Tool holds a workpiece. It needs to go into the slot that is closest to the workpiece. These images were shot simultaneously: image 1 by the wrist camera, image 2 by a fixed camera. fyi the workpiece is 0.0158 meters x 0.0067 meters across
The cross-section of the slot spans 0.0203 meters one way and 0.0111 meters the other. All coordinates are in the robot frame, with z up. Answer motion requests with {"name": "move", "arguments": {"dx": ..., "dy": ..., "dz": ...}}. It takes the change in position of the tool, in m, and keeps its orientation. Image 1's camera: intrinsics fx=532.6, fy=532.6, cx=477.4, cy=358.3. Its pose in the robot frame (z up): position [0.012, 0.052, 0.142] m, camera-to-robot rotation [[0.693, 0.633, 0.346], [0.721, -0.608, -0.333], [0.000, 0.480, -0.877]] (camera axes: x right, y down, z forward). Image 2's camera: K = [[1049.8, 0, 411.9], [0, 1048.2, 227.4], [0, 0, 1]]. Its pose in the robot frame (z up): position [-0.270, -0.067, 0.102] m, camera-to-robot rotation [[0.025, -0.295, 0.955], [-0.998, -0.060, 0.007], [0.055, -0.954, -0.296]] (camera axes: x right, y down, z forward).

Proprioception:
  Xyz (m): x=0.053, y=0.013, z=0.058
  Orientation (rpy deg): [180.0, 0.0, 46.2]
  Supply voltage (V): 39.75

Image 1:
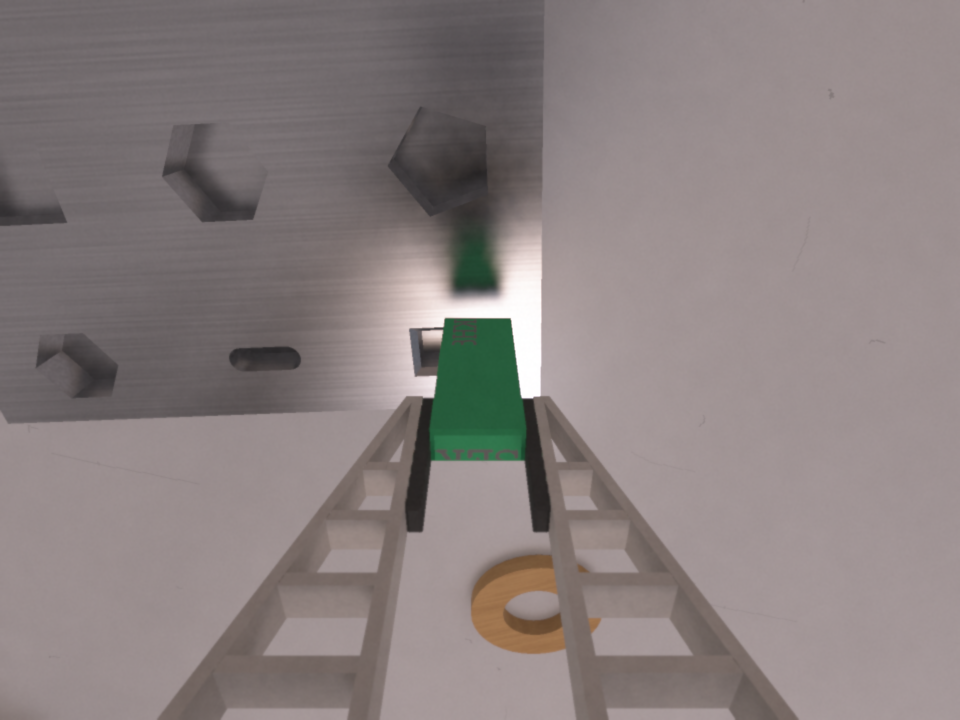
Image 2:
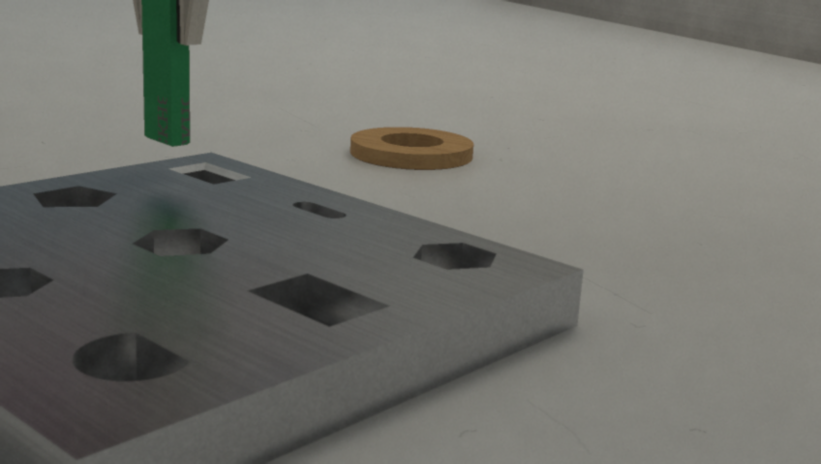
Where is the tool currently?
x=0.053, y=0.013, z=0.058
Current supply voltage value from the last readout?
39.75 V
